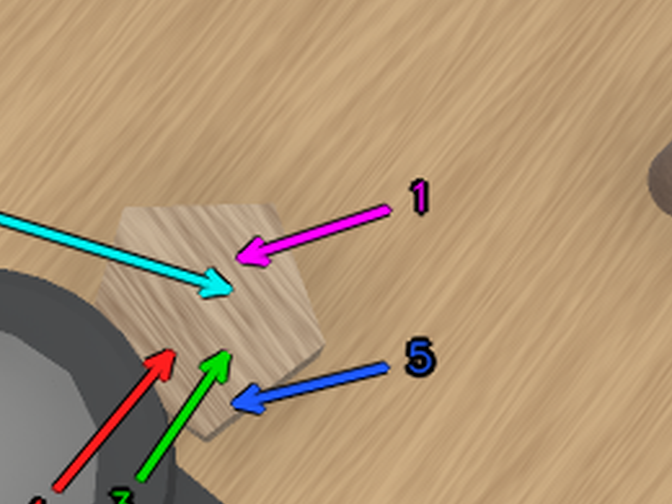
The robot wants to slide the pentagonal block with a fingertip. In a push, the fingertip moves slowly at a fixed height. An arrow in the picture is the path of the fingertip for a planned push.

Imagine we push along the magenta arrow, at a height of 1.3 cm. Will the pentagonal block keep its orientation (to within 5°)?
No
